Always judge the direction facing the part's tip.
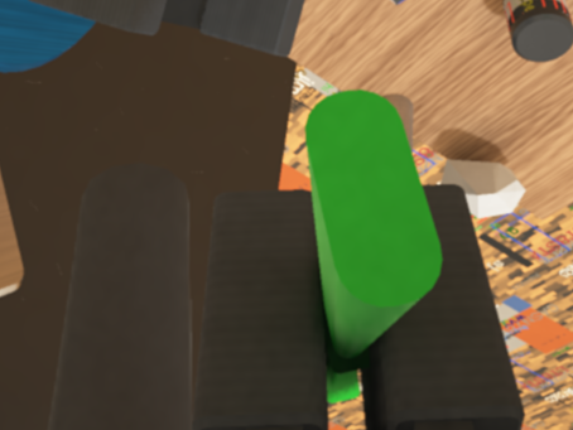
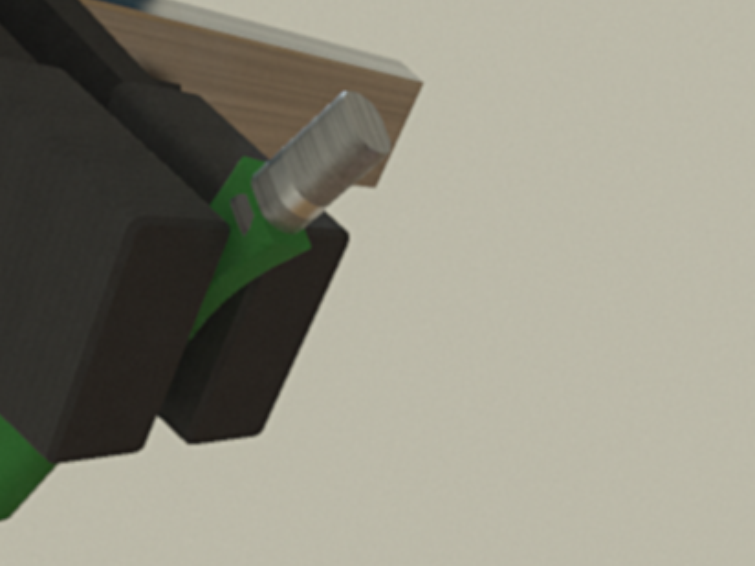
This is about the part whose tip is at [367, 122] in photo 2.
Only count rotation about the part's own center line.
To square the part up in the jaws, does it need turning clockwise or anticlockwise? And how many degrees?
10° anticlockwise
